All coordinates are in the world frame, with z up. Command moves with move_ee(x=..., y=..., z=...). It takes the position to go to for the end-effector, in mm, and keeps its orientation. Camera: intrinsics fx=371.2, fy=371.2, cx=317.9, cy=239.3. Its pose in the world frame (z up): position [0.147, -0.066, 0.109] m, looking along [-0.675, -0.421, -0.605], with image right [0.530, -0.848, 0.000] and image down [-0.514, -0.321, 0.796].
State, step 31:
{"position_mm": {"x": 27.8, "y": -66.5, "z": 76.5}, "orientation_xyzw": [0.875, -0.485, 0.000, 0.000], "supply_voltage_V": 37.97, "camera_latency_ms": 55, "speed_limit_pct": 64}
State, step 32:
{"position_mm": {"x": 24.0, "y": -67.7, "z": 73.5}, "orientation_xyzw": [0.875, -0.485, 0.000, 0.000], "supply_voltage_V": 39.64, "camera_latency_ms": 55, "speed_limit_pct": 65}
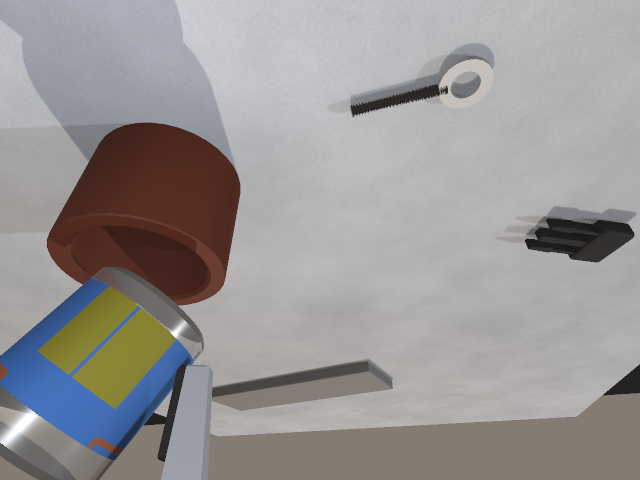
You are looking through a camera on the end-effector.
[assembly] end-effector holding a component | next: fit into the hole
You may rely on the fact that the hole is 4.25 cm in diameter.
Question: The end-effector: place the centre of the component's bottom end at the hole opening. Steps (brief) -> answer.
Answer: Now at {"x": 24.0, "y": -67.7, "z": 73.5}
Move by {"x": -3.5, "y": 8.0, "z": -13.4}
x: 24.0 - 3.5 = 20.5
y: -67.7 + 8.0 = -59.7
z: 73.5 - 13.4 = 60.1
=> move_ee(x=20.5, y=-59.7, z=60.1)
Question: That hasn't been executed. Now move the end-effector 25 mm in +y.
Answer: move_ee(x=24.0, y=-42.7, z=73.5)
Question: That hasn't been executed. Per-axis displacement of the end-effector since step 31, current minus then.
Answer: {"x": -3.8, "y": -1.2, "z": -3.0}
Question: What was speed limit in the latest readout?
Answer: 65%
